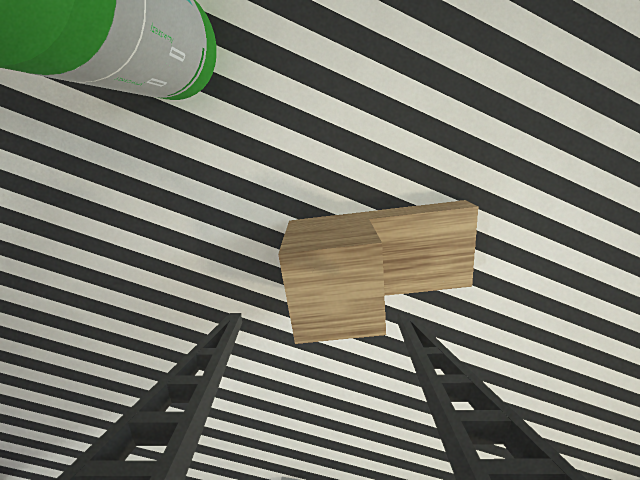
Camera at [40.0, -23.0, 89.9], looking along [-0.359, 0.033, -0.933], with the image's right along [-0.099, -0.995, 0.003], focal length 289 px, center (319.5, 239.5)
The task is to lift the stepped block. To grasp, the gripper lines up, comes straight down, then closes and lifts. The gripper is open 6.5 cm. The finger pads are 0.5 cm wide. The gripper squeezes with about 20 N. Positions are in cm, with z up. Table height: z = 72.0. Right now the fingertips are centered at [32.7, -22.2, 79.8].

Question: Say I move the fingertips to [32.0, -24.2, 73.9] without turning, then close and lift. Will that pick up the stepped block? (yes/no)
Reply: no

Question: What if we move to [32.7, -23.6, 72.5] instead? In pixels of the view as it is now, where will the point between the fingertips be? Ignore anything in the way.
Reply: [340, 247]

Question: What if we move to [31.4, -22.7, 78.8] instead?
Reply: [332, 326]

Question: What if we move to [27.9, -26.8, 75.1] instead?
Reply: [400, 328]

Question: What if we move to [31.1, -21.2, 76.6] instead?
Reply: [303, 308]
